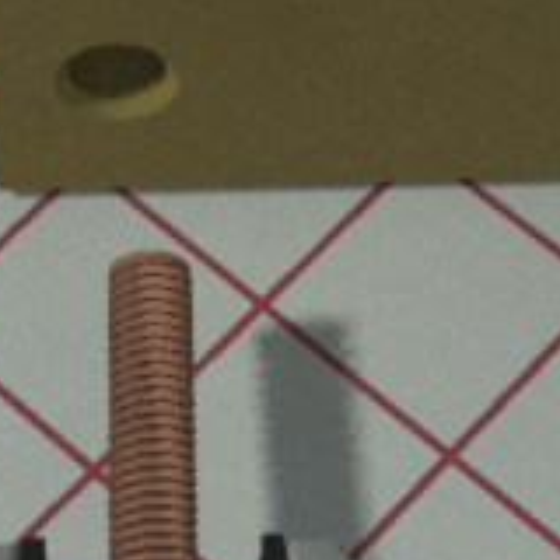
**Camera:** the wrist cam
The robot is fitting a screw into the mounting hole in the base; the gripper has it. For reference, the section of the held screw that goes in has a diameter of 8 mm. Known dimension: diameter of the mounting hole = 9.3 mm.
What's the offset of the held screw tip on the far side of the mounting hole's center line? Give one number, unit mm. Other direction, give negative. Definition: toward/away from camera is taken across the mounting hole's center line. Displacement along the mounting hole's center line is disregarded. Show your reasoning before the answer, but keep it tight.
Tip at (150, 271), mounting hole at (116, 82)
Gap along the axis ≈ 19.2 mm
Pushed straight in, it lands at (148, 93)
Its miss has a component of 10.9 px farther from the camera
Scale that way ≈ 6.21 px/mm
Offset = 10.9 / 6.21 = 1.8 mm
Final answer: +1.8
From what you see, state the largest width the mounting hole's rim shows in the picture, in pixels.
97
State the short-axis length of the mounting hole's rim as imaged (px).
58
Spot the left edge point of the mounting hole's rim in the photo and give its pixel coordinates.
(67, 83)
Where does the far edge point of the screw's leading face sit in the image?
(149, 292)
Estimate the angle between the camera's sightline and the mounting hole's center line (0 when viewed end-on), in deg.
55
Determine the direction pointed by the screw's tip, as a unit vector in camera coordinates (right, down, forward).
[-0.01, -0.93, 0.36]
